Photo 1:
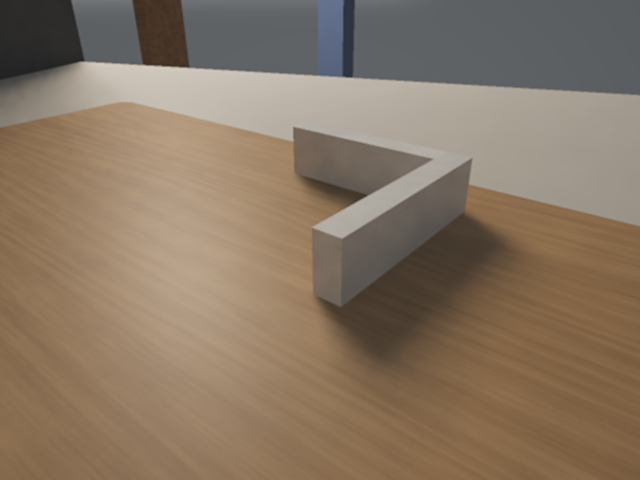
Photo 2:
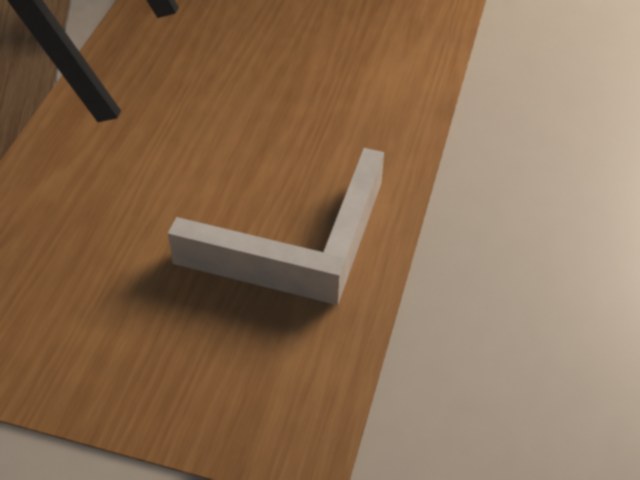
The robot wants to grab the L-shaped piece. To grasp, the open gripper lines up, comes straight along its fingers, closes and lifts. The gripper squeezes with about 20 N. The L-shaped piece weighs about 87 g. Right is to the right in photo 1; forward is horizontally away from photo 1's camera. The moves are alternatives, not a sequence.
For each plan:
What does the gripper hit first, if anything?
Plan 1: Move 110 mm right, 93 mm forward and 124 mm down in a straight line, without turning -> The L-shaped piece
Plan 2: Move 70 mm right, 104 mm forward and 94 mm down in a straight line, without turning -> The L-shaped piece
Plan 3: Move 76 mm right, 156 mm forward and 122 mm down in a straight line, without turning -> The L-shaped piece
